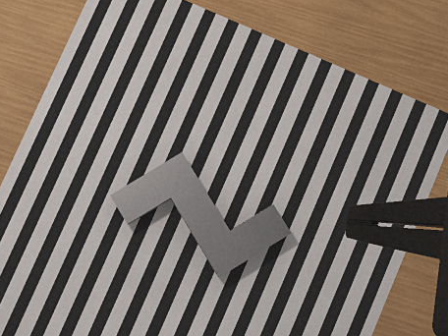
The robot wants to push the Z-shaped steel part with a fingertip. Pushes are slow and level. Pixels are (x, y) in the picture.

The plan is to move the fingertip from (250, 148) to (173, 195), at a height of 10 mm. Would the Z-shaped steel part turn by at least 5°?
Yes

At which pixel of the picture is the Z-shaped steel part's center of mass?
(200, 214)

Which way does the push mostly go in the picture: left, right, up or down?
left
